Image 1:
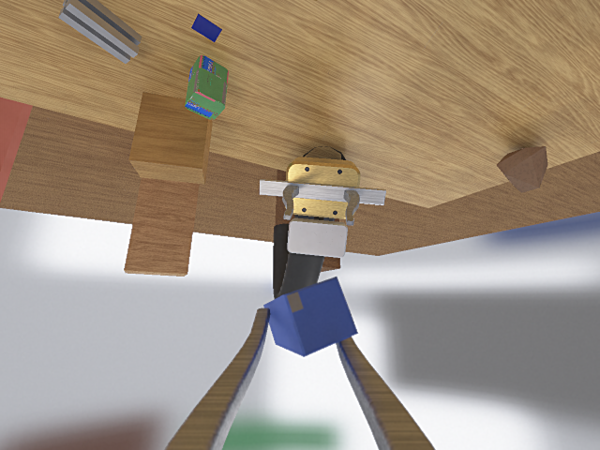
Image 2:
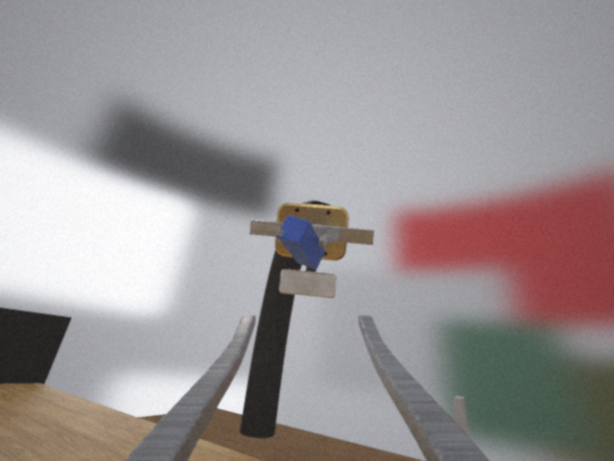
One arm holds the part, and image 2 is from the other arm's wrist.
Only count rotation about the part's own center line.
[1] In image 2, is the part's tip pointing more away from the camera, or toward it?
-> toward
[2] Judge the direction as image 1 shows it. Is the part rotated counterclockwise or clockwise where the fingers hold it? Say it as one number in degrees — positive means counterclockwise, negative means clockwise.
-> +20
